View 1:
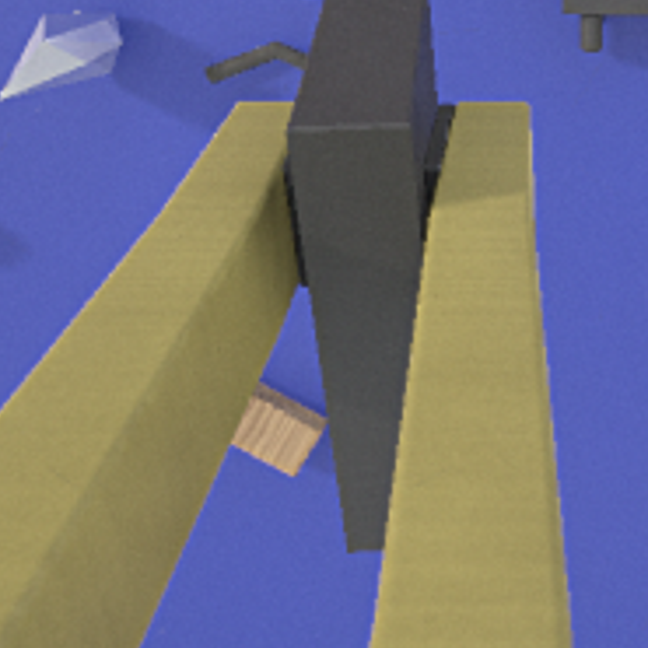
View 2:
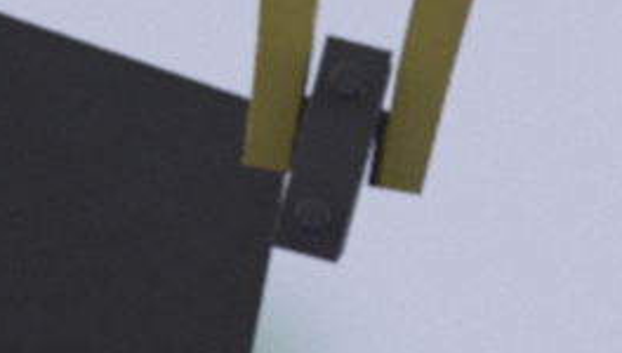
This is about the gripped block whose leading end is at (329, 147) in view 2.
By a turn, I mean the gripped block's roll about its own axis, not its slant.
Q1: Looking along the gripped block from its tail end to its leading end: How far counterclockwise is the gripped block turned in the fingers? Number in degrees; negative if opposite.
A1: 5
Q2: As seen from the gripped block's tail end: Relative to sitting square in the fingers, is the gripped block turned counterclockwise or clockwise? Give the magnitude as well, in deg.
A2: 5 deg counterclockwise
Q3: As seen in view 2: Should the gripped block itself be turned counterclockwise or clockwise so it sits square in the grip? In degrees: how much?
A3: 5 deg counterclockwise
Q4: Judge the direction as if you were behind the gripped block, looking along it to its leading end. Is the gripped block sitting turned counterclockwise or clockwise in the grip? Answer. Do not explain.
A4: counterclockwise
